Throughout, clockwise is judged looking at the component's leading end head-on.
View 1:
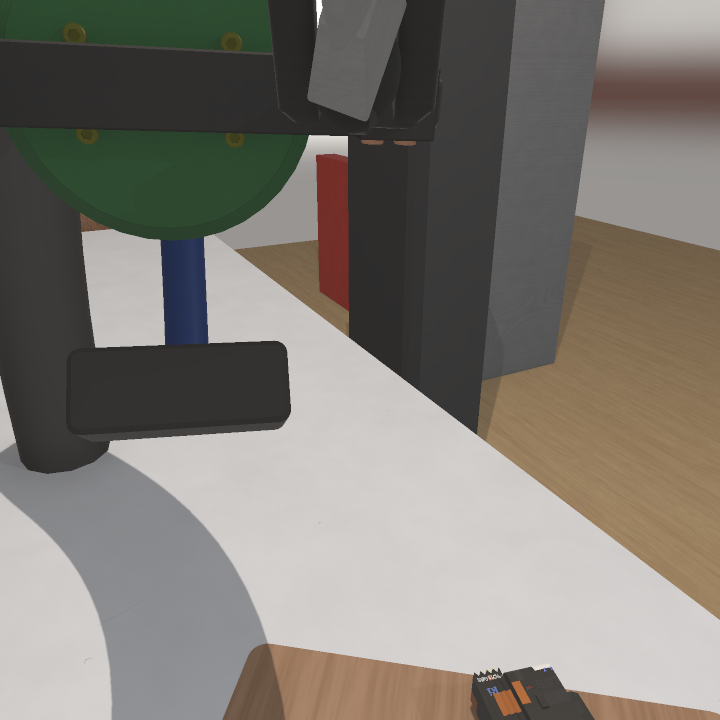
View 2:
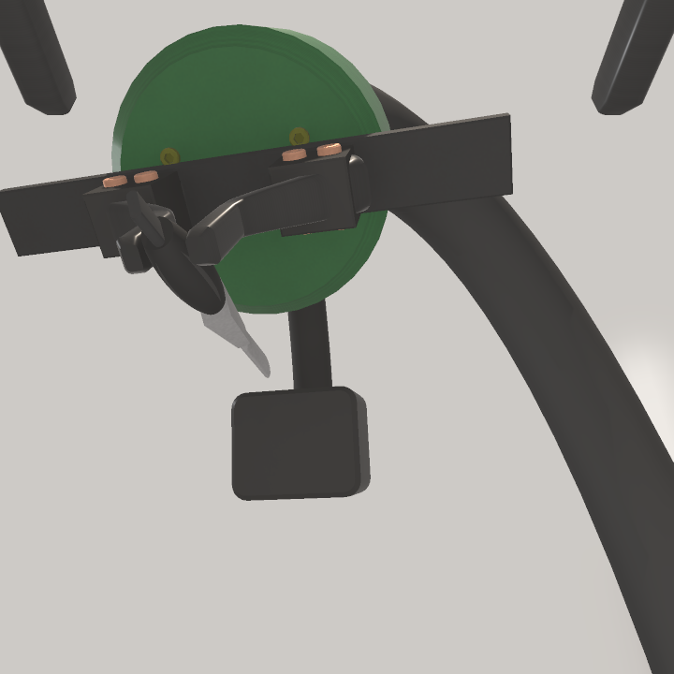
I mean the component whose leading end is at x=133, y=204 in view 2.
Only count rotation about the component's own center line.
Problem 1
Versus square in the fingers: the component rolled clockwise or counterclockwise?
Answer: Counterclockwise
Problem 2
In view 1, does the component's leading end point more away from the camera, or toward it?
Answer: Away
